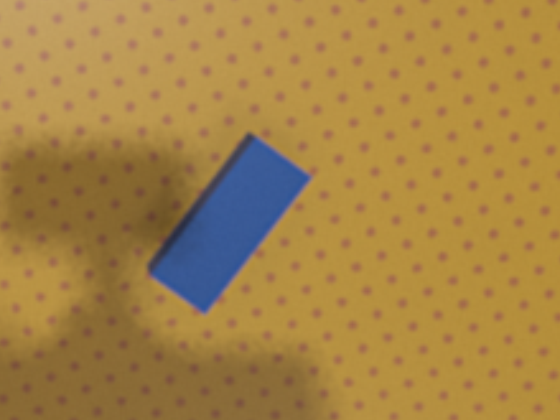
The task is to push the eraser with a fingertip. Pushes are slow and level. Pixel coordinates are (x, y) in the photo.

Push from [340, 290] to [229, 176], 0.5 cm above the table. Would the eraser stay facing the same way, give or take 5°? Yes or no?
No
